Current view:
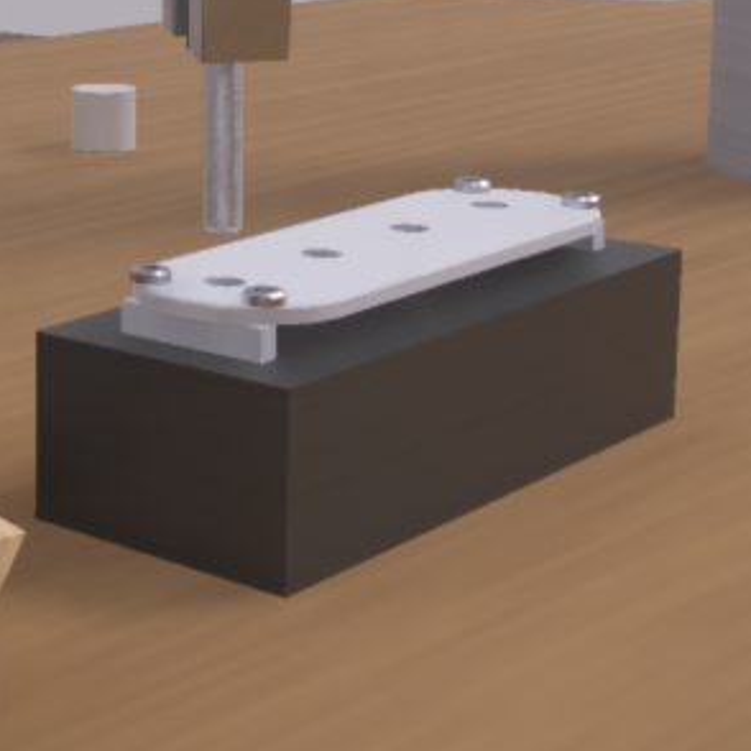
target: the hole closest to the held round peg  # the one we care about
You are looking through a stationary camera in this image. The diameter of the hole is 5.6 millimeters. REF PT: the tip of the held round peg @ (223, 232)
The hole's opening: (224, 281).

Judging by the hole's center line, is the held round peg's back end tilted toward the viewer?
no
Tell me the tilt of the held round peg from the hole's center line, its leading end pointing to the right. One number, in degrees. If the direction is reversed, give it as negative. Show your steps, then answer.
Leading end at (223, 232)
20 mm back along its center line: (223, 75)
If it were straight, that would be at (225, 77)
The difference has a component of 2.4 px to the left
At about 8.18 px/mm, that's 2.4 / 8.18 = 0.3 mm
Its back end leans asin(0.3 / 20) = 1° that way, so its leading end points to the right
=> 1
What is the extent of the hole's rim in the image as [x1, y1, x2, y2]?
[201, 276, 246, 286]
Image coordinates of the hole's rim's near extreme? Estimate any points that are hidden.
(224, 286)
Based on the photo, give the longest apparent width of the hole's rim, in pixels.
45
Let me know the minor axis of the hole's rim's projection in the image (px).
10
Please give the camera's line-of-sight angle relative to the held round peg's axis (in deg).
86
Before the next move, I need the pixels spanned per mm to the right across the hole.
8.1
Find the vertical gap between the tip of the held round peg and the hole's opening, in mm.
6.5
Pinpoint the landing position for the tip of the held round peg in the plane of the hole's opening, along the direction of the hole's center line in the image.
(222, 281)
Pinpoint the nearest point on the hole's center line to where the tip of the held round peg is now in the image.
(224, 232)
